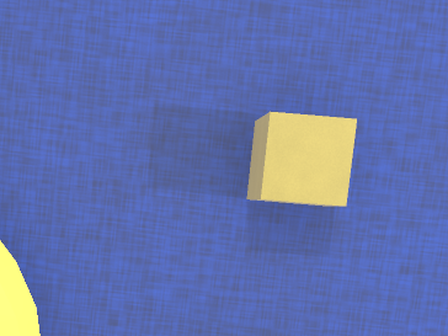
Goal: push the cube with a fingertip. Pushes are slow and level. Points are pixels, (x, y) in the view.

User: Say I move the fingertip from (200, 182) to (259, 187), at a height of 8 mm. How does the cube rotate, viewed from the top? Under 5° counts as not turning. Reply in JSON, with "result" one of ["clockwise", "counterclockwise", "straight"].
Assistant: {"result": "counterclockwise"}
